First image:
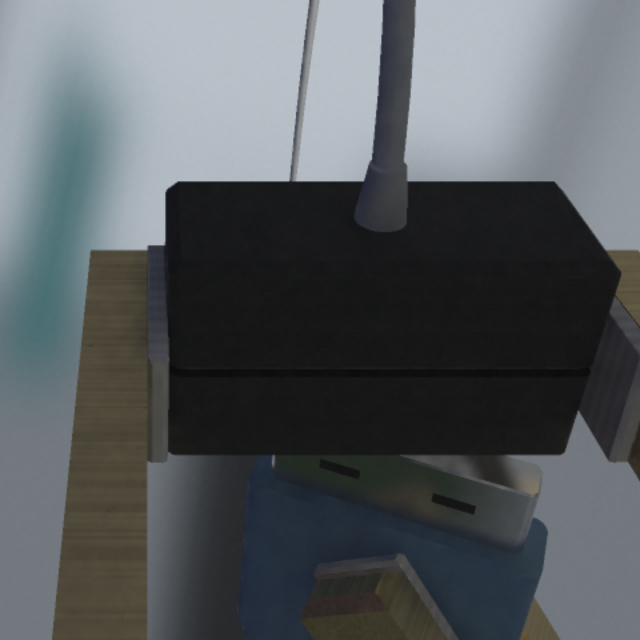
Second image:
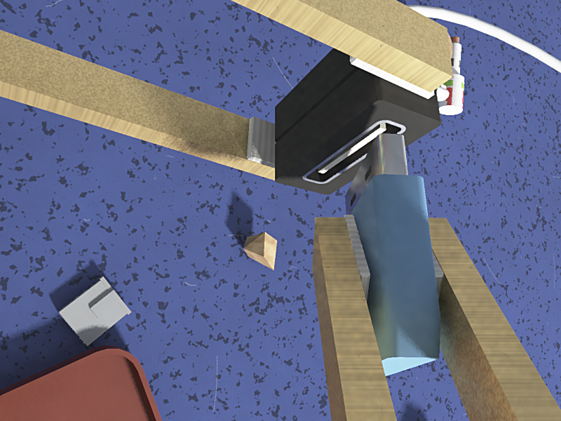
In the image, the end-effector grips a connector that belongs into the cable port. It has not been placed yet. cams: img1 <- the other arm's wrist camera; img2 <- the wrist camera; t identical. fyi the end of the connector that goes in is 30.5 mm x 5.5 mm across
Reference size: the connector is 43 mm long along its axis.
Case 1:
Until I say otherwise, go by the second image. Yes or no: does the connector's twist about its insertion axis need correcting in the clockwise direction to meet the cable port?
Yes
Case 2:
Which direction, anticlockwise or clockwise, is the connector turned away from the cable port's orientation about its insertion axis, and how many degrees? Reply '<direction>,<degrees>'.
anticlockwise,24
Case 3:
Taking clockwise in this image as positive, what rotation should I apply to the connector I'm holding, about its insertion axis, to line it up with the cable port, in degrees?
+24°
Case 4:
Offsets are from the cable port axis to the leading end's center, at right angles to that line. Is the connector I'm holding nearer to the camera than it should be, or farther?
It's nearer than it should be.
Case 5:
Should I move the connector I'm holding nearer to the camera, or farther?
I should move it farther.
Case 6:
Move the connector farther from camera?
Yes
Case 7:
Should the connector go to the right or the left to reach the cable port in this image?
The left
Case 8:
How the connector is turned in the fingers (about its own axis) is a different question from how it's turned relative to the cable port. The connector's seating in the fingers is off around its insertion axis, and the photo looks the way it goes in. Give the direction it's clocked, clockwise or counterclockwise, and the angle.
clockwise, 4°
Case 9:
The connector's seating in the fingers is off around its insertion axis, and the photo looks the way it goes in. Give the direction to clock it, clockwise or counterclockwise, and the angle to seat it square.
counterclockwise, 4°
